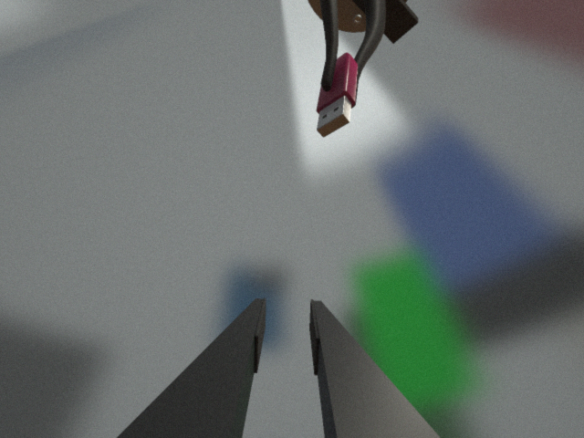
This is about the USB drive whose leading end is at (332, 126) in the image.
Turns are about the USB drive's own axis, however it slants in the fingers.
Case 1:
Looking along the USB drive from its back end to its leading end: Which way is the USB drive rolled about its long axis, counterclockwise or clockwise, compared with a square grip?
Counterclockwise
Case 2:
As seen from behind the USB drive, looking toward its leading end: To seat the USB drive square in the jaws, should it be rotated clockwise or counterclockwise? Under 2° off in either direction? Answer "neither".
Clockwise
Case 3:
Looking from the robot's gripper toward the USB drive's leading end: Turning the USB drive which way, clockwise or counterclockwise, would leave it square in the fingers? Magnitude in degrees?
Clockwise, 10°
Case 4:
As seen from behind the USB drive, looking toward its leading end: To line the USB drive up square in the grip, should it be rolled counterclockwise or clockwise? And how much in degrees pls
Clockwise, 10°
